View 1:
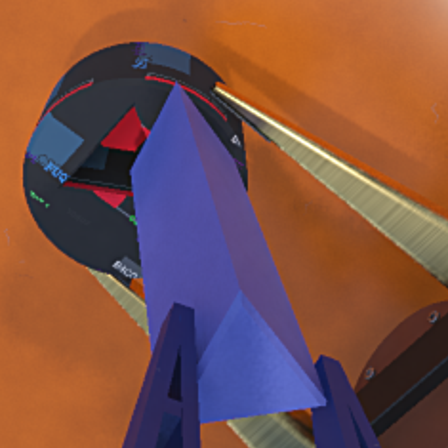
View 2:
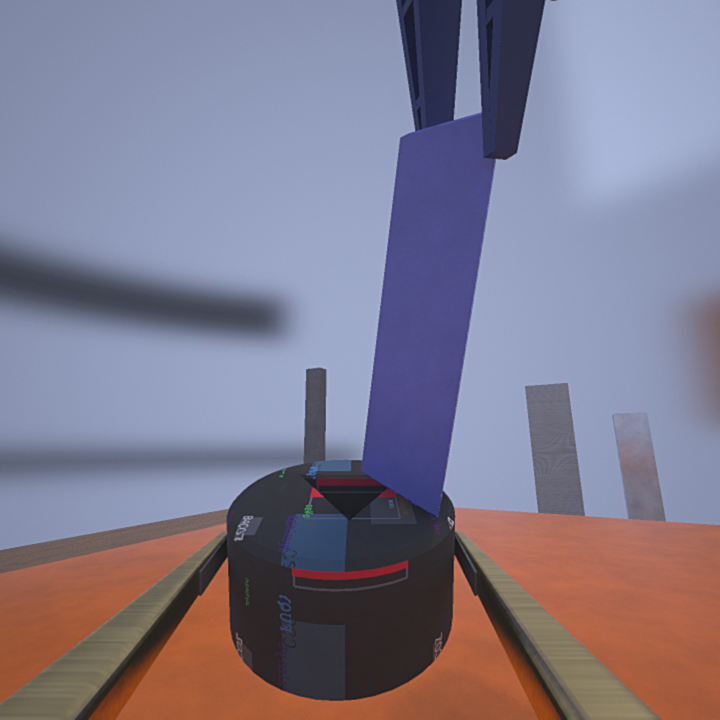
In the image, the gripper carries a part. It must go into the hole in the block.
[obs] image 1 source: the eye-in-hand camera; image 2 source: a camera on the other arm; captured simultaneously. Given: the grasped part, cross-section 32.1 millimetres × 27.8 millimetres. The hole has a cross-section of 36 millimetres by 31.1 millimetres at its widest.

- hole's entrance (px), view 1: (123, 167)
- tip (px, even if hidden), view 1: (180, 135)
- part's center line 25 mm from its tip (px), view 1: (190, 173)
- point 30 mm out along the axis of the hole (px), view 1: (113, 218)
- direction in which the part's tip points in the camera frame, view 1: [-0.14, -0.30, 0.94]
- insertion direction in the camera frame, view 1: [0.00, -0.33, 0.94]
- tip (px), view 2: (413, 487)
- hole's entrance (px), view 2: (351, 487)
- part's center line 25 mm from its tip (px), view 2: (424, 415)
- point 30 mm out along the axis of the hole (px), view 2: (350, 401)
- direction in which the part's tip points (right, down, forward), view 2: [-0.11, 0.98, 0.17]
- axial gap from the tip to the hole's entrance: 3 mm
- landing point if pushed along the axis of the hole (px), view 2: (413, 494)
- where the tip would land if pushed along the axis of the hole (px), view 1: (180, 132)
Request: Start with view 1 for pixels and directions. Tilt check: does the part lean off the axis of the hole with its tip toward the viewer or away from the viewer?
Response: away
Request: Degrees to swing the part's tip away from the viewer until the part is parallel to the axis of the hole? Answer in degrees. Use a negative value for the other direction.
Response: -3
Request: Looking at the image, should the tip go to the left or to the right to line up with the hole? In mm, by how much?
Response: 16 mm left
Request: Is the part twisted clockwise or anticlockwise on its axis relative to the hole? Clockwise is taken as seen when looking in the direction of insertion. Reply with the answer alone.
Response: anticlockwise
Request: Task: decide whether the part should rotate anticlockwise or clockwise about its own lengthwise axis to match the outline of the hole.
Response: clockwise
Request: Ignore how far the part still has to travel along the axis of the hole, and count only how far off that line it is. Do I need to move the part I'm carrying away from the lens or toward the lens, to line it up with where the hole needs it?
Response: I need to move it away from the lens.
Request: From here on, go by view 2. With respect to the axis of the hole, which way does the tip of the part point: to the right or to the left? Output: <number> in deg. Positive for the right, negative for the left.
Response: -7
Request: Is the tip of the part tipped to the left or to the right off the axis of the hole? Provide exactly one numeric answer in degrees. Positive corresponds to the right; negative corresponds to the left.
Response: -7
